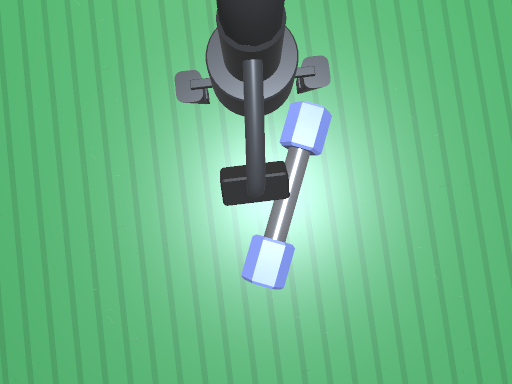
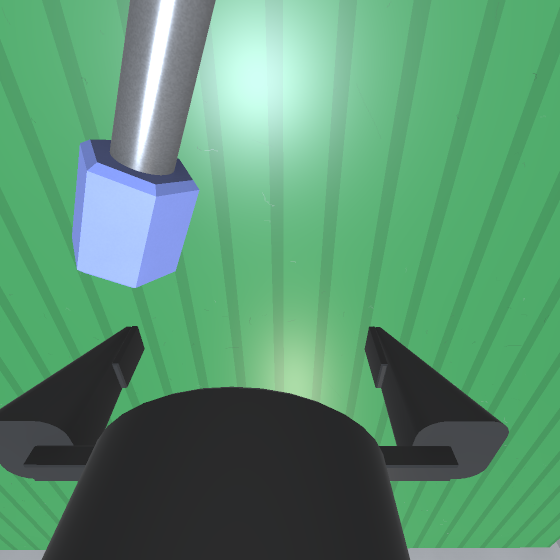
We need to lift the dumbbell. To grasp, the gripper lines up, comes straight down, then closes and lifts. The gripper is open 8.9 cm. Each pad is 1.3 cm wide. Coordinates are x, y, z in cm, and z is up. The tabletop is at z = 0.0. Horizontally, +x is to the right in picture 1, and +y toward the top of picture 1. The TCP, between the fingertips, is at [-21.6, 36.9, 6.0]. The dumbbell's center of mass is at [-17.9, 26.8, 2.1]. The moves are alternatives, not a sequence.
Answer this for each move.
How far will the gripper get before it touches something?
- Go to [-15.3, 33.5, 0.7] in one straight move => About 3.3 cm
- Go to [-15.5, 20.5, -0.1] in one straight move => About 5.8 cm
